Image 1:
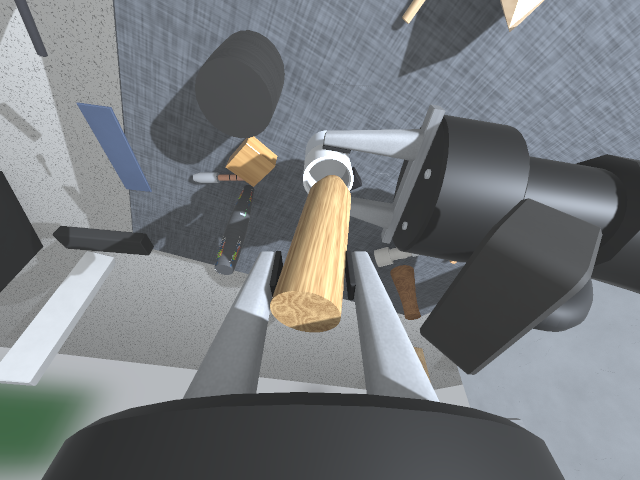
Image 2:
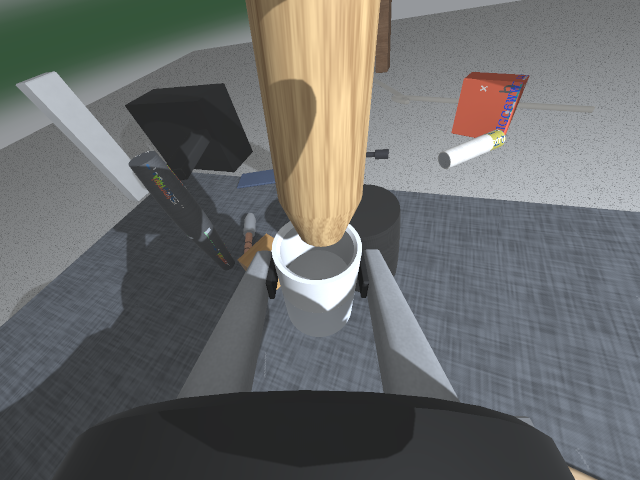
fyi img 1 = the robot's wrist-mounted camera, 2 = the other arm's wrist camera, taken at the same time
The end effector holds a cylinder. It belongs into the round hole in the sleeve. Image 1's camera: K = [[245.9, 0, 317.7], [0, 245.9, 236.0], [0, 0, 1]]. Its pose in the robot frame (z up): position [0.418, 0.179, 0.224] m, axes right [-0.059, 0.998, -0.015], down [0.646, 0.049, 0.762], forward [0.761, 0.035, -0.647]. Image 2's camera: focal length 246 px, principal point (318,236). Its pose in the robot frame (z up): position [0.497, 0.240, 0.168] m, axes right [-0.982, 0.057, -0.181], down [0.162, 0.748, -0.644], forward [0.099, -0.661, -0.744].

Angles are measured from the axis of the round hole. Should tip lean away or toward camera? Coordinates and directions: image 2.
away
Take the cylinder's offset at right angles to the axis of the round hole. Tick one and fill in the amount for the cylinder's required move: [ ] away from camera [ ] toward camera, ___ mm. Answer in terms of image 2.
Away from camera, 1.8 mm
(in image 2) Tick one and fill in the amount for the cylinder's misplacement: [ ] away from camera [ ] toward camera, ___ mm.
Toward camera, 1.8 mm
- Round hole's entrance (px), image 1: (328,180)
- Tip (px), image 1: (332,185)
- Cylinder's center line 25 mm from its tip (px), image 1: (326,211)
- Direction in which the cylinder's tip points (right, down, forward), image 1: [0.15, -0.64, 0.75]
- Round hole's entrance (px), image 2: (316,244)
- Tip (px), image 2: (321,231)
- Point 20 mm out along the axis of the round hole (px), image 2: (314,197)
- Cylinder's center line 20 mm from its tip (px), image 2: (319,168)
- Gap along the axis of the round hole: 8.5 mm
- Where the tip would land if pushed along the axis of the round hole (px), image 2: (321,249)
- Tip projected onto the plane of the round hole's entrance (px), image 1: (331,178)
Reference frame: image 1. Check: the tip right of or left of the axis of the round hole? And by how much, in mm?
2.1 mm right
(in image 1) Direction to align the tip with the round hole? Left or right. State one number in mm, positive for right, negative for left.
-2.1
